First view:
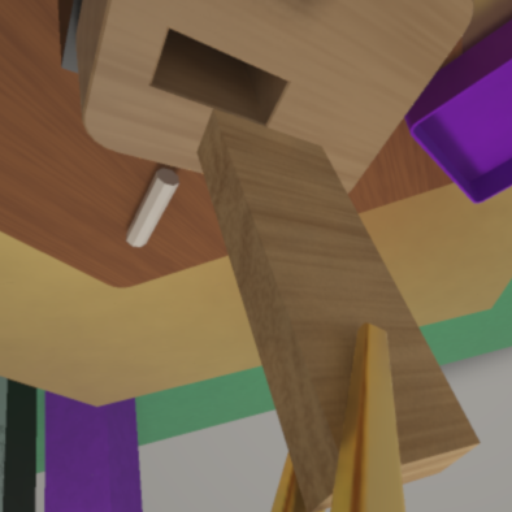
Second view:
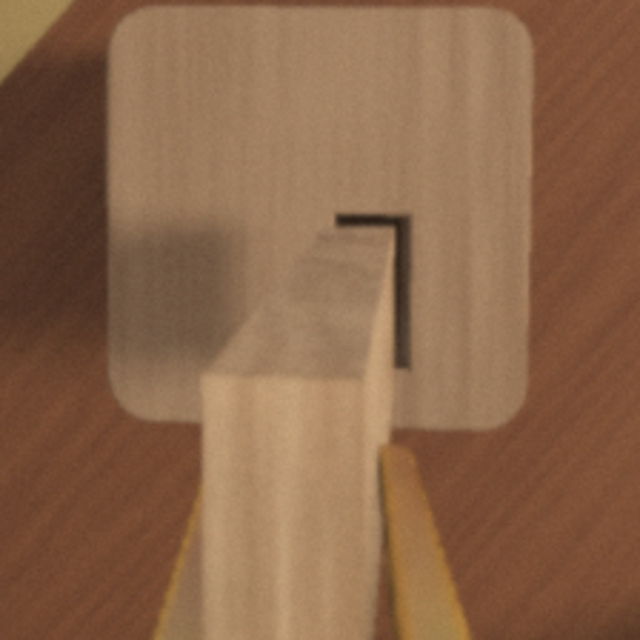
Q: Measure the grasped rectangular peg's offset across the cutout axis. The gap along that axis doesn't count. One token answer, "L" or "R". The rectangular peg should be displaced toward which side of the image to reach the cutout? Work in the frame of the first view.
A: L
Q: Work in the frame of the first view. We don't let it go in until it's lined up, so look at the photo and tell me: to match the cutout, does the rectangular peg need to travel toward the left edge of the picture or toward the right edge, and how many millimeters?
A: Toward the left edge, 4.4 mm
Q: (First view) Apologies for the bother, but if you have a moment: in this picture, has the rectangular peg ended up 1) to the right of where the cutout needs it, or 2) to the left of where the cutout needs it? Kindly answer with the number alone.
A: 1
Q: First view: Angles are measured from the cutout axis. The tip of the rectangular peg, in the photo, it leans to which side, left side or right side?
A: left
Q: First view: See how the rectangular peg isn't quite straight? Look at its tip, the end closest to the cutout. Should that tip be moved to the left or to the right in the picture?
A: Right
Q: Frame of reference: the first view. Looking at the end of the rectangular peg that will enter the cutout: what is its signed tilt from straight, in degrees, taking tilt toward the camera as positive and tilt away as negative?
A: -2.9°
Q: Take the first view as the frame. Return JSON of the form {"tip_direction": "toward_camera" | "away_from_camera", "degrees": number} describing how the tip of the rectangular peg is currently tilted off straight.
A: {"tip_direction": "away_from_camera", "degrees": 2.9}
